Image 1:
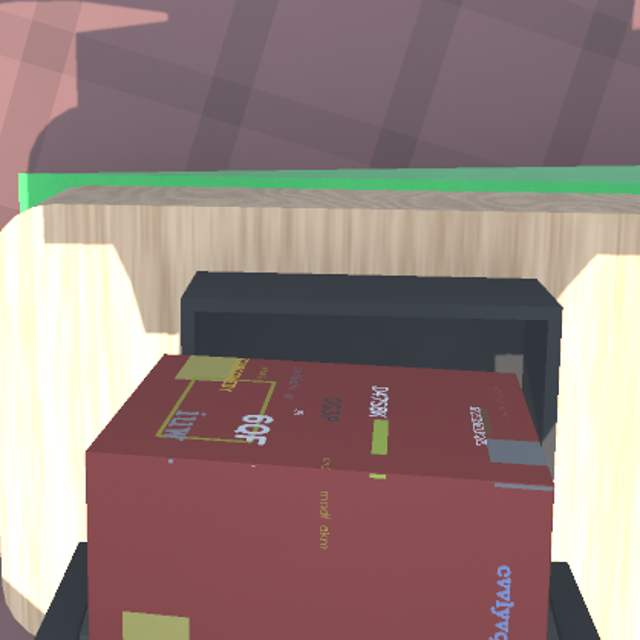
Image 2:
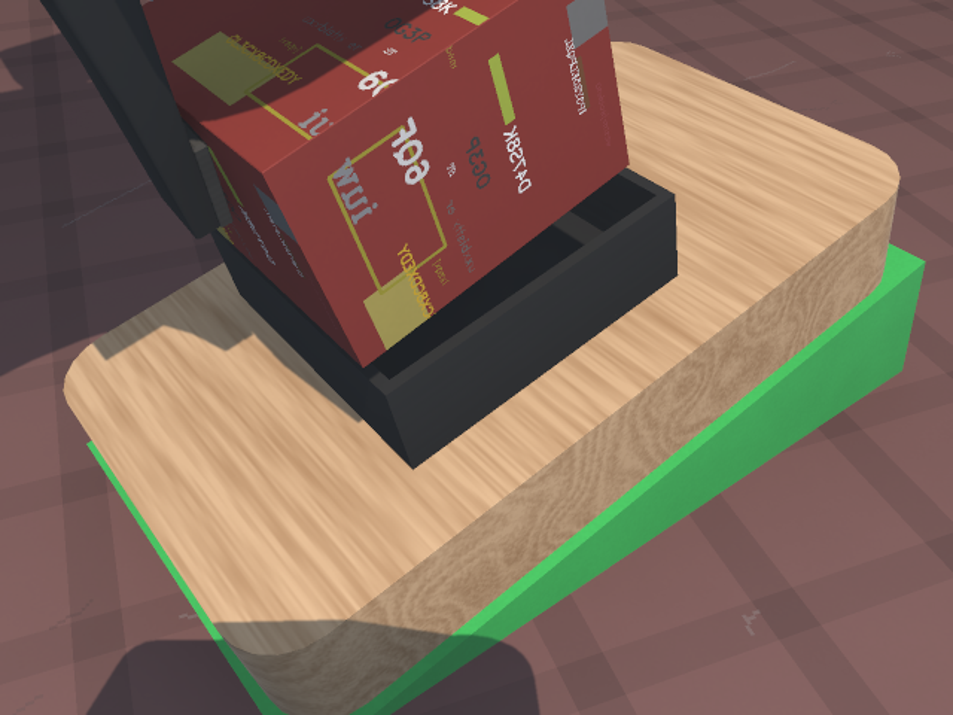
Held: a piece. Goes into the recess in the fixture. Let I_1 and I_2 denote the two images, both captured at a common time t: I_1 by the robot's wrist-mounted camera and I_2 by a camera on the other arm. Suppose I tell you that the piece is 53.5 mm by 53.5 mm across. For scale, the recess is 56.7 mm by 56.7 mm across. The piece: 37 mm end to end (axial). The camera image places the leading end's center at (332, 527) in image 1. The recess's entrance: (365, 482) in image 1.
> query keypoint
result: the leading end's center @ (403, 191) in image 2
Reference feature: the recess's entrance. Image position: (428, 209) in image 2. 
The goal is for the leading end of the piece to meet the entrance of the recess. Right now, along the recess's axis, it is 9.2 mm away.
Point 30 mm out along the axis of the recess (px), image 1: (374, 584)
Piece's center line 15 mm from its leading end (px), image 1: (323, 580)
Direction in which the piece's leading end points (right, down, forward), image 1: [0.15, -0.14, 0.98]
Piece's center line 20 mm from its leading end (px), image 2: (365, 93)
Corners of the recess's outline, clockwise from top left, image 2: (220, 222), (457, 83), (656, 195), (389, 380)
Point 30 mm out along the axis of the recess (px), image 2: (389, 60)
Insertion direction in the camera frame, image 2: [0.18, 0.67, 0.72]
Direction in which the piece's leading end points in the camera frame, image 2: [0.24, 0.63, 0.74]
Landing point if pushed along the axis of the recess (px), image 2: (414, 232)
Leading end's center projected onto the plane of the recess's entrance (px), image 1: (331, 499)

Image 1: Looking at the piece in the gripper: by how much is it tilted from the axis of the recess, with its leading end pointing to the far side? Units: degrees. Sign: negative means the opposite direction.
1

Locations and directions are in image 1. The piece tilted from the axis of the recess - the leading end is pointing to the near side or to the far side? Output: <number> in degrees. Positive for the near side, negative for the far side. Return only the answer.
-1

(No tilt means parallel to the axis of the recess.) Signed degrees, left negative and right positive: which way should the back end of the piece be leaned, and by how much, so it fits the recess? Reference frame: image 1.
+5°

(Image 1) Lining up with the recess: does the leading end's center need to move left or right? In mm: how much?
Right, 5.6 mm

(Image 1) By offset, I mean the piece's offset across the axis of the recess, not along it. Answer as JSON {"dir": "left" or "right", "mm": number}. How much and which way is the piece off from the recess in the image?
{"dir": "left", "mm": 5.6}

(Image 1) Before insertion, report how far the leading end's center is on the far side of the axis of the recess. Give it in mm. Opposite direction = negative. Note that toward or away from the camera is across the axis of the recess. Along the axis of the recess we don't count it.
3.0

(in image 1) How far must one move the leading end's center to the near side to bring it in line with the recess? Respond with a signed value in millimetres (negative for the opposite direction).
3.0
